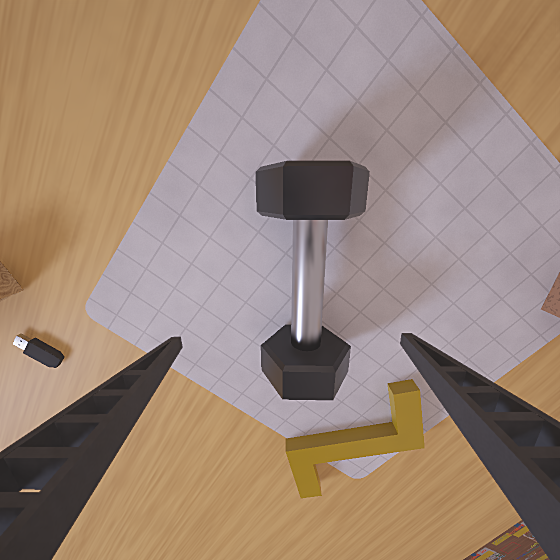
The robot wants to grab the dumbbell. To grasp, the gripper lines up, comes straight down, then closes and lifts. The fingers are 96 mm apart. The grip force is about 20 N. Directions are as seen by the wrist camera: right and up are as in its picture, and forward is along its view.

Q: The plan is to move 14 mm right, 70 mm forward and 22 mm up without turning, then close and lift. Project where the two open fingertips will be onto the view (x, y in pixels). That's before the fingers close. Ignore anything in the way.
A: (238, 287) and (371, 284)

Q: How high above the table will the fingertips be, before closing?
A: 38 mm

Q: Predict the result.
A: It slips out of the fingers as they lift.
